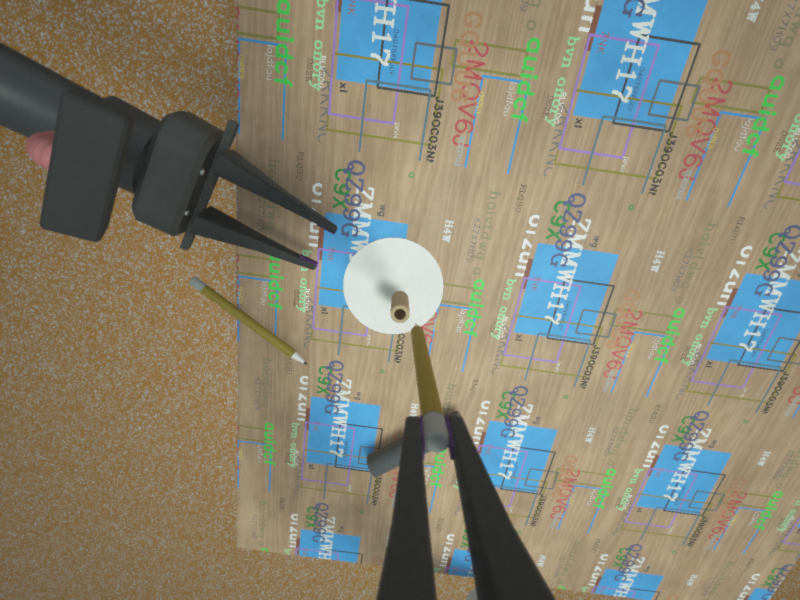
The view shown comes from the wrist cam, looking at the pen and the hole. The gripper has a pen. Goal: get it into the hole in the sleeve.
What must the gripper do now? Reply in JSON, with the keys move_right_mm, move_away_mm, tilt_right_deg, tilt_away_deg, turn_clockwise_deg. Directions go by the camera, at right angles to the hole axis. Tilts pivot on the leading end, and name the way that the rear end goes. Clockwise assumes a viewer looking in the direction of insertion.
{"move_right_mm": -13.0, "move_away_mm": 2.2, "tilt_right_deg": -1, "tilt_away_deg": 4, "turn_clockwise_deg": 0}
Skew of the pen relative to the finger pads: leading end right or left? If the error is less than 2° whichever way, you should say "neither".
neither
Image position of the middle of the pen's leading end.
(415, 323)
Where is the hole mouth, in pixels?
(400, 314)
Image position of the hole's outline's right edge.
(405, 314)
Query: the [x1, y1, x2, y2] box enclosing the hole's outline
[394, 308, 405, 319]
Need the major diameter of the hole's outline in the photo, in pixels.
12 px
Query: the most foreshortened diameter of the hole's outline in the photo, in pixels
11 px
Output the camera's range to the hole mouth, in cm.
30.1 cm
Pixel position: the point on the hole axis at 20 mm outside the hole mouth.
(399, 322)
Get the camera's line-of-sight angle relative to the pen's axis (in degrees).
18°
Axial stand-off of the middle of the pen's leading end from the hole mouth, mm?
Hard to tell from this far: about 3 to 34 mm. A closer look would settle it.
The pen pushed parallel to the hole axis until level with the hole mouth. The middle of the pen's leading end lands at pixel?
(414, 311)
